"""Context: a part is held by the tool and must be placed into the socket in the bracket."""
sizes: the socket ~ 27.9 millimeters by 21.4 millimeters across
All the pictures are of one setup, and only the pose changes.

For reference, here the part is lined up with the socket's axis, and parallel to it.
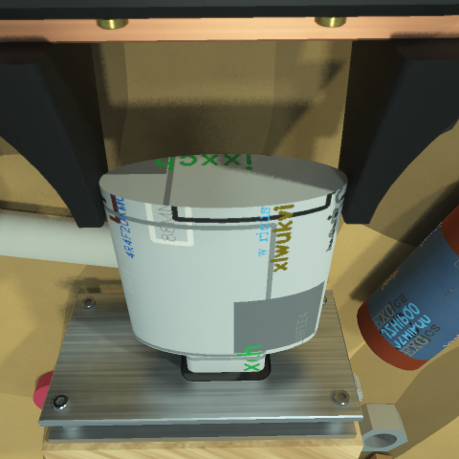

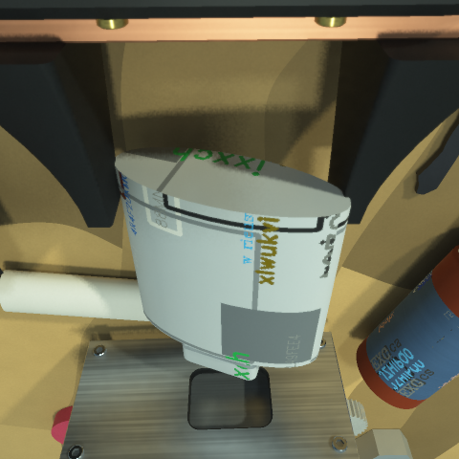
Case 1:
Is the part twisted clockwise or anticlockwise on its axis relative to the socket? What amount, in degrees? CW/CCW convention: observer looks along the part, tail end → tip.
20 degrees clockwise
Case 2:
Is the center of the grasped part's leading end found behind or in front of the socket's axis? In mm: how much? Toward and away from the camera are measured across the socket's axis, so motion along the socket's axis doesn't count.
5.7 mm behind
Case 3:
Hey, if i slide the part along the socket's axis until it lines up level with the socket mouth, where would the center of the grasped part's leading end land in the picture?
(229, 381)

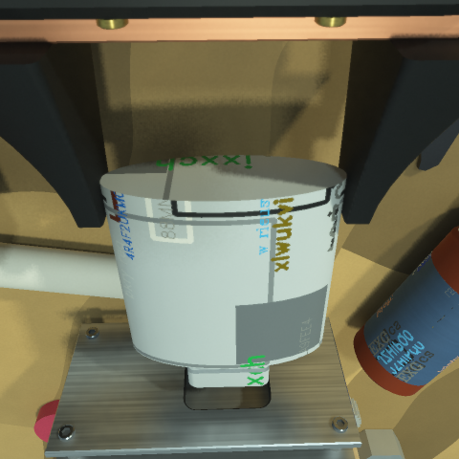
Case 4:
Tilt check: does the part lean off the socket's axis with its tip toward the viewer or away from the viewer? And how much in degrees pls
3 degrees toward
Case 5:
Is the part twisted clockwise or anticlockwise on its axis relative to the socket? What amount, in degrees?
1 degree clockwise
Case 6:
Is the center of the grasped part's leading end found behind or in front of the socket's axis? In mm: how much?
2.4 mm in front
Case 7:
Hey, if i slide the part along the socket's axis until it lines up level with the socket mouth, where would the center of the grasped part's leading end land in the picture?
(228, 384)

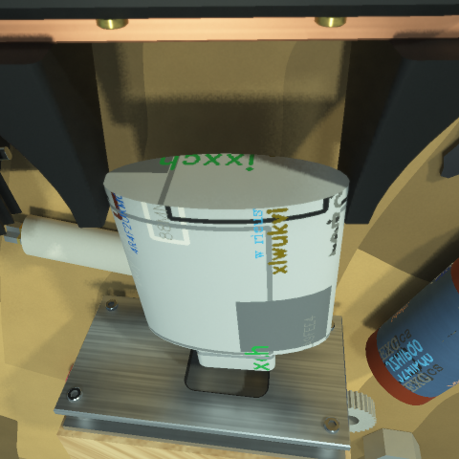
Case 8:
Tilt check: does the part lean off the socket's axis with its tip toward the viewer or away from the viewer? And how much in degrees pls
0 degrees
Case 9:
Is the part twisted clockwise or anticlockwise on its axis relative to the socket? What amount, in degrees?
1 degree anticlockwise
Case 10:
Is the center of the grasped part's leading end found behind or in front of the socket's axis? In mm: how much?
0.7 mm in front
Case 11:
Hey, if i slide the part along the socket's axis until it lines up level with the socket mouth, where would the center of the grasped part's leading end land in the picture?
(239, 365)

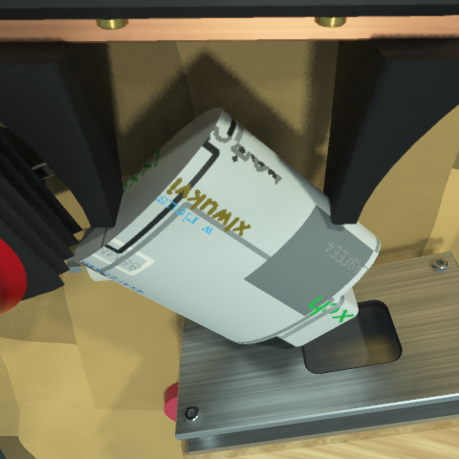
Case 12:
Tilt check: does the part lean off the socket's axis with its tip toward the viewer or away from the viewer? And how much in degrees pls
2 degrees away
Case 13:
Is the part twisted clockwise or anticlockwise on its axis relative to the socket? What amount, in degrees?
0 degrees
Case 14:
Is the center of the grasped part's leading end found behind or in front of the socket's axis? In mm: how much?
5.1 mm behind
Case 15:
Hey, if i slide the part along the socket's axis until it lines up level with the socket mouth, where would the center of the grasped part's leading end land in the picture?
(326, 324)

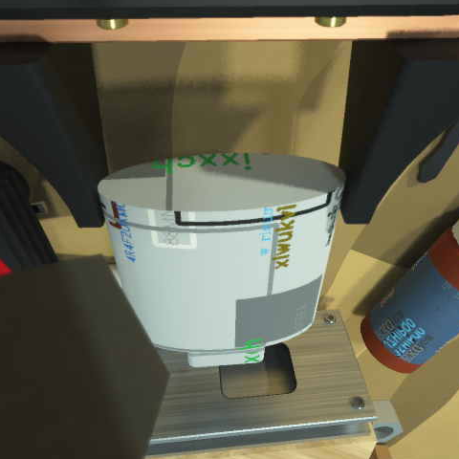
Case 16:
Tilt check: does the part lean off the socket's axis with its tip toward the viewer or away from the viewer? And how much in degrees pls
3 degrees away
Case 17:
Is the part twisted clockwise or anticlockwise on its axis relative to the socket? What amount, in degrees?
1 degree clockwise
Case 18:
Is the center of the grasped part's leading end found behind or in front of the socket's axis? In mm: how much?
7.8 mm in front
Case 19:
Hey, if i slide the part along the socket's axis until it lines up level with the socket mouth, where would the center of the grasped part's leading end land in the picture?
(225, 386)

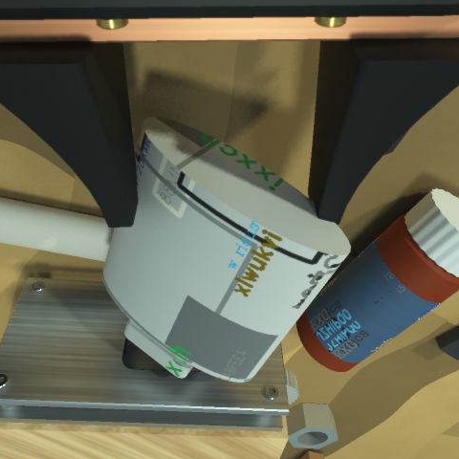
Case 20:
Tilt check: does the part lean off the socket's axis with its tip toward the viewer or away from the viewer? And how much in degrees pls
2 degrees away
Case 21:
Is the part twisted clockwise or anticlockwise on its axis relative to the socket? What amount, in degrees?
31 degrees clockwise
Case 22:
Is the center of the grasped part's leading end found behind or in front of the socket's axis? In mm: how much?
4.5 mm in front
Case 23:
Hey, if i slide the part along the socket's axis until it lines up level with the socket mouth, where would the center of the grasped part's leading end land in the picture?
(166, 352)
